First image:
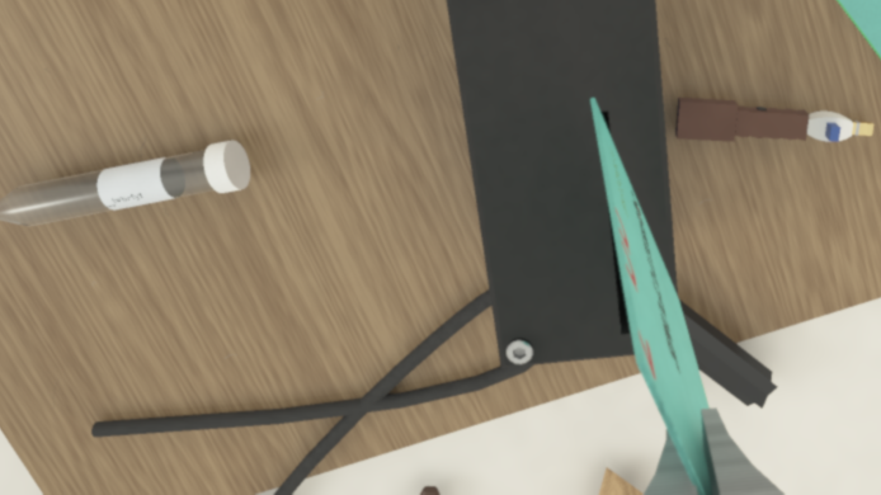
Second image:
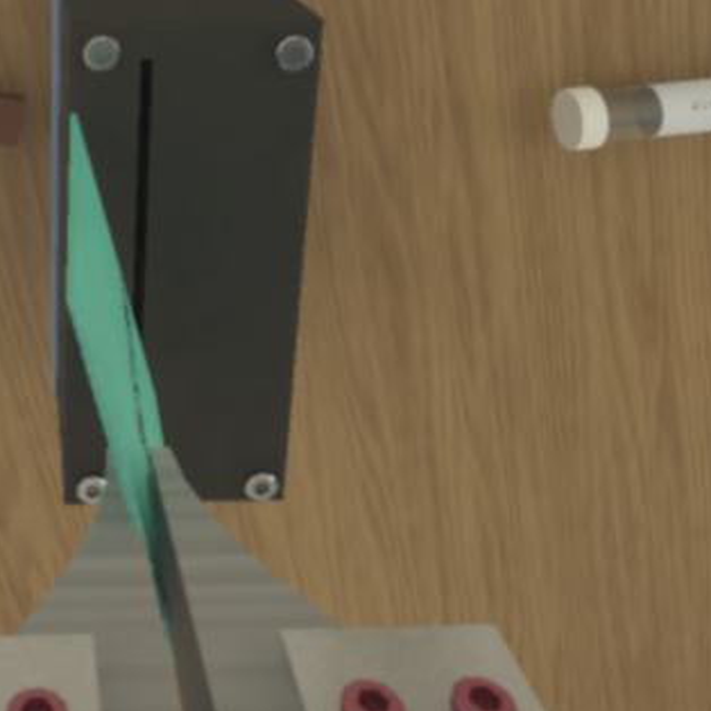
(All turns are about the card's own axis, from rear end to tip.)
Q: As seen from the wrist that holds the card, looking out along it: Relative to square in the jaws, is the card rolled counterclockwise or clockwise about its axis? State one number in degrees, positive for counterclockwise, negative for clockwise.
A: 16

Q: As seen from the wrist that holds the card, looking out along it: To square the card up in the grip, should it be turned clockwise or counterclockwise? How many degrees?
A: clockwise, 16 degrees

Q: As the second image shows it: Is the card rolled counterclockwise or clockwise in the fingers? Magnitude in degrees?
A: counterclockwise, 16 degrees

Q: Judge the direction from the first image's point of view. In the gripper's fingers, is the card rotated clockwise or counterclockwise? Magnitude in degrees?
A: counterclockwise, 16 degrees
